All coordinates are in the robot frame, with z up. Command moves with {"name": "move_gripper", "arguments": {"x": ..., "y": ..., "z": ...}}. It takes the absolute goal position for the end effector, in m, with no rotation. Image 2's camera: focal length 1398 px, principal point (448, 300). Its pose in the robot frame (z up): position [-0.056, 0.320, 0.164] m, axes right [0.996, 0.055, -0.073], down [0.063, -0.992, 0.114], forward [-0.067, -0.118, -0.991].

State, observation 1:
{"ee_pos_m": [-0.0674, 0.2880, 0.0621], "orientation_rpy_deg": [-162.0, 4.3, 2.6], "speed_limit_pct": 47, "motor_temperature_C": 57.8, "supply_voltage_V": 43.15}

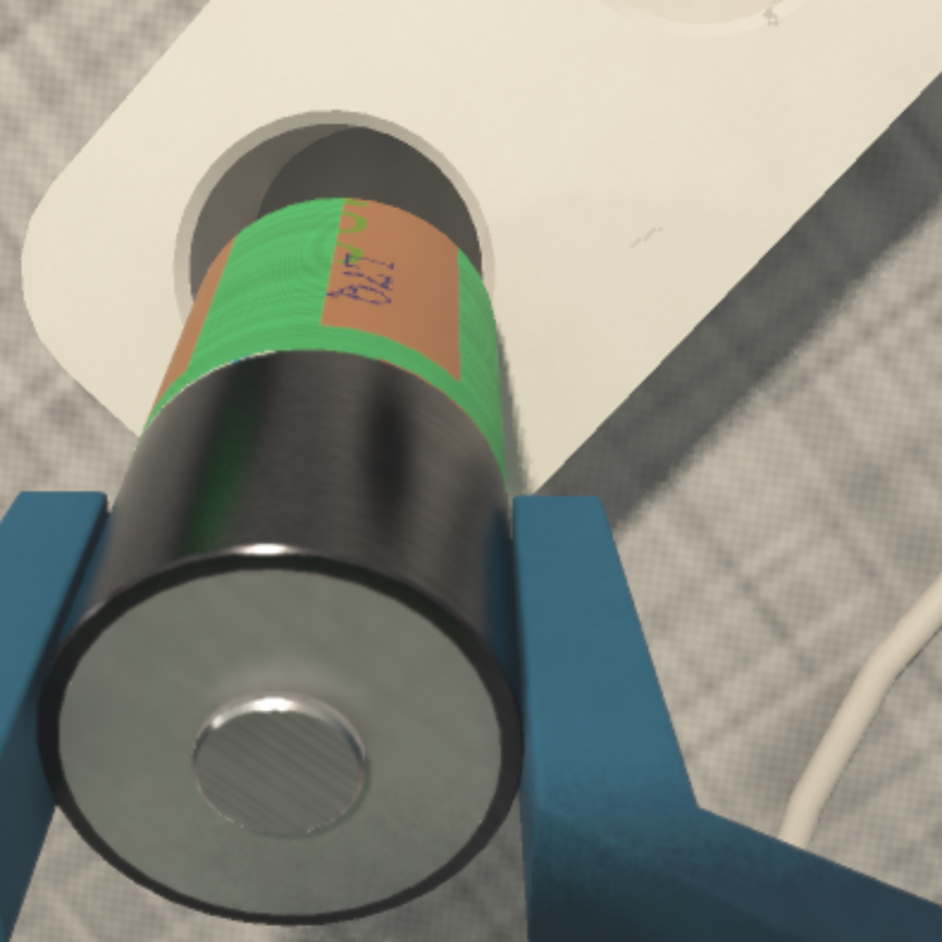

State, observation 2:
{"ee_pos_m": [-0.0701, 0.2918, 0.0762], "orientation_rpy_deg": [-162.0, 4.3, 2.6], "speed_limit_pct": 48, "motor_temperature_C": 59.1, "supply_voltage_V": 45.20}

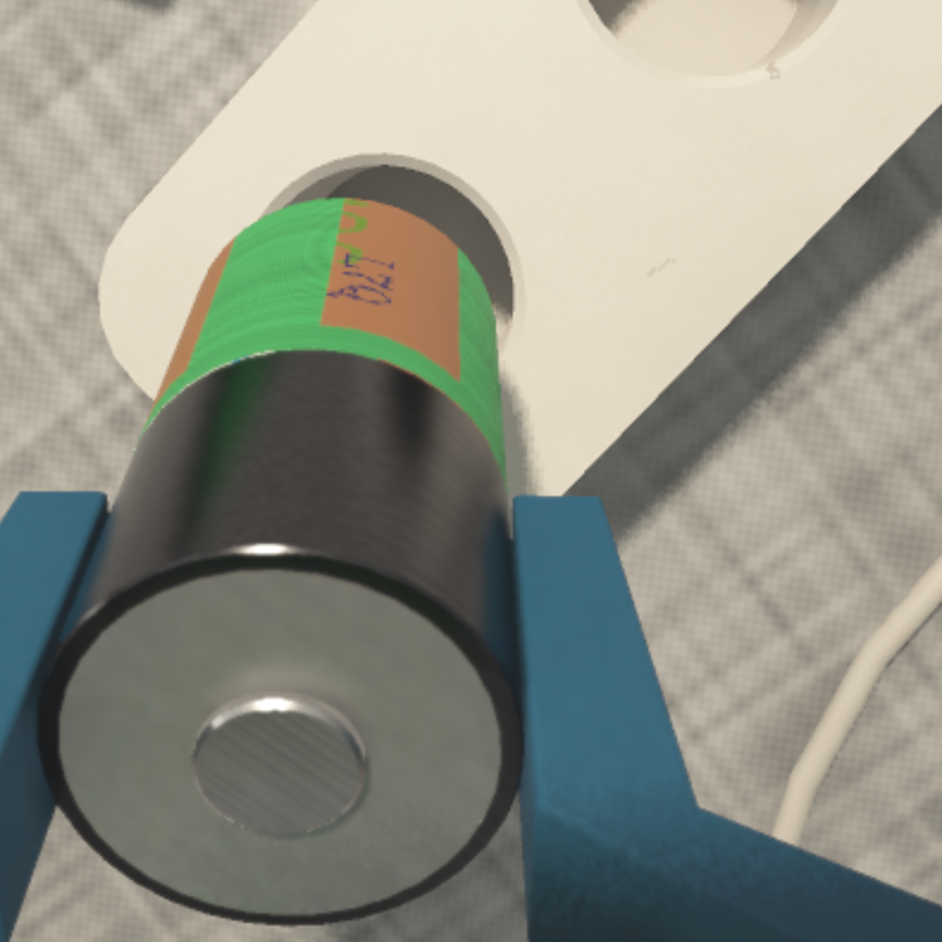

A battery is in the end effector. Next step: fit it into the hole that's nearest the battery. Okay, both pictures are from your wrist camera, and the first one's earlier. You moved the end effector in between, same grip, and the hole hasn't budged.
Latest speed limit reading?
48%
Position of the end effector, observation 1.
[-0.0674, 0.2880, 0.0621]
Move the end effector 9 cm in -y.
{"name": "move_gripper", "arguments": {"x": -0.0701, "y": 0.2018, "z": 0.0762}}
